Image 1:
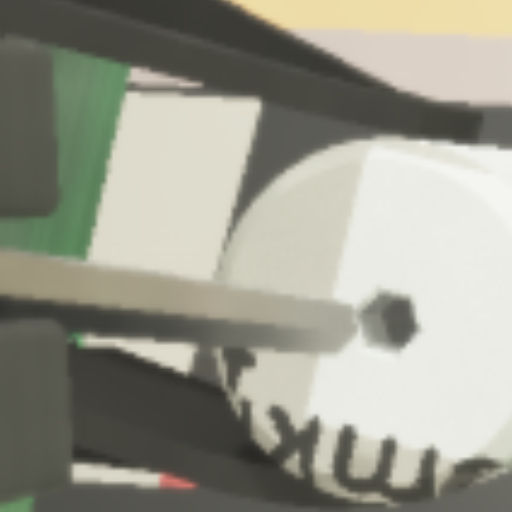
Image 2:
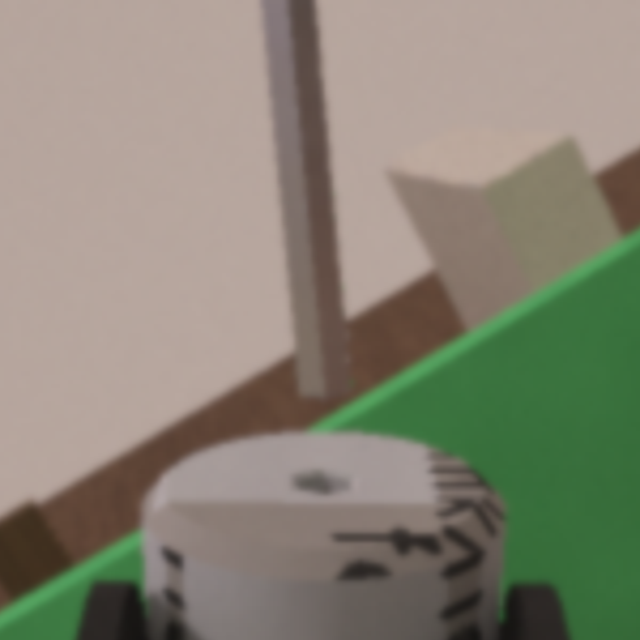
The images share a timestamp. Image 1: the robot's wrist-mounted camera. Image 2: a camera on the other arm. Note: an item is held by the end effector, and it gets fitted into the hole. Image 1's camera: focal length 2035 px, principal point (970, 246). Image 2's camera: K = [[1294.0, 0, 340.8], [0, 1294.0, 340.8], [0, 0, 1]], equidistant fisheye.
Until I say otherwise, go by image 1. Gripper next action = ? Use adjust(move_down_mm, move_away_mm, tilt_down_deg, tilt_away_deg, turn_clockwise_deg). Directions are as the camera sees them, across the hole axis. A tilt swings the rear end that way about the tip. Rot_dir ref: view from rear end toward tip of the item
adjust(0.4, -1.2, 5, 2, -1)
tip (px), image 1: (331, 326)
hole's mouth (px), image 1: (385, 324)
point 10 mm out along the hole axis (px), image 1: (339, 330)
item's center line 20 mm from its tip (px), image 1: (223, 314)
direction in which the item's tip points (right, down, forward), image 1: [0.07, 0.08, 0.99]
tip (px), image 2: (325, 390)
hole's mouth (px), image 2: (324, 481)
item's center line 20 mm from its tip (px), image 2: (303, 154)
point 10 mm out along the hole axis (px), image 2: (325, 371)
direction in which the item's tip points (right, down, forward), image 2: [0.09, 0.96, 0.26]
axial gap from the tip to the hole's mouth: 8.7 mm
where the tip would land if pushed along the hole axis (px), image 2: (325, 486)
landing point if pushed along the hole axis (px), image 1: (371, 321)
